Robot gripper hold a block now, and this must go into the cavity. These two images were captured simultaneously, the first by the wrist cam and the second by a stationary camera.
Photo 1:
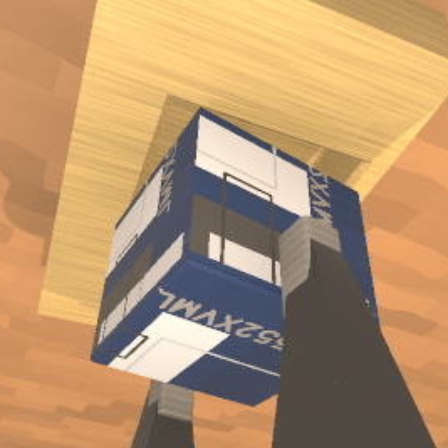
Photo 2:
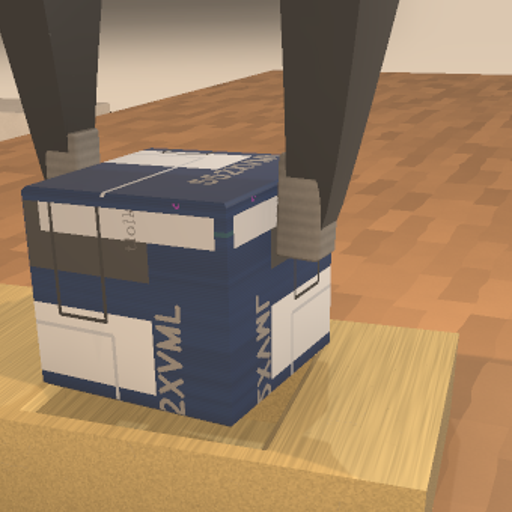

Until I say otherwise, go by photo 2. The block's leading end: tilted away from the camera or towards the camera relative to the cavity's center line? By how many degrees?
Towards, 1 degree

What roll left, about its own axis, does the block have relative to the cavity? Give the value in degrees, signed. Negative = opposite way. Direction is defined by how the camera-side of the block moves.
11

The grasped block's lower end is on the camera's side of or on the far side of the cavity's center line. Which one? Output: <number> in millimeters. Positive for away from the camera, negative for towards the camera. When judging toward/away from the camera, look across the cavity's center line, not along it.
1

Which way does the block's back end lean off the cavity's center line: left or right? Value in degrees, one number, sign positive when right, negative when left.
-2

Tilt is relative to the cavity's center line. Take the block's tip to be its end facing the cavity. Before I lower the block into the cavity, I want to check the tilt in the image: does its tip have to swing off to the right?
No

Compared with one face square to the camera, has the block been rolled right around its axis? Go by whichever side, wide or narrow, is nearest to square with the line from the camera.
No

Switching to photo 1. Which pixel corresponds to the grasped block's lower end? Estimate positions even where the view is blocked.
[231, 207]

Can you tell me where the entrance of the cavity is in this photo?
[234, 205]

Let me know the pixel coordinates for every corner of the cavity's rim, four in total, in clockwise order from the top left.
[172, 103], [362, 166], [277, 277], [124, 238]

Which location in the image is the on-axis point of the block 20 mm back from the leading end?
[230, 262]

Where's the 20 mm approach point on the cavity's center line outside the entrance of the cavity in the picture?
[233, 257]

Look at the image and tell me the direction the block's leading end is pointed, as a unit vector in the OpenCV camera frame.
[0.02, -0.81, 0.58]

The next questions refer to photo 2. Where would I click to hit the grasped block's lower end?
[190, 364]

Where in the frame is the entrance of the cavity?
[182, 375]

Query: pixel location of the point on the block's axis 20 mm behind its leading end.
[187, 285]

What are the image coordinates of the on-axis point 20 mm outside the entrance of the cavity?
[181, 298]

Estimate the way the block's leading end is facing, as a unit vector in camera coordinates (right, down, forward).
[0.05, 0.93, 0.37]

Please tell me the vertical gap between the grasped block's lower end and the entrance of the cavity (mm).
3 mm

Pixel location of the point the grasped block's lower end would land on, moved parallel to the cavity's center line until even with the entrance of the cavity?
[190, 374]

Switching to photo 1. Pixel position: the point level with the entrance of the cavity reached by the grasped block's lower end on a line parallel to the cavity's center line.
[231, 200]

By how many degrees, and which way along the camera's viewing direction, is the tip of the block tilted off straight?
2° toward the camera

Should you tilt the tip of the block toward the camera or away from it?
away
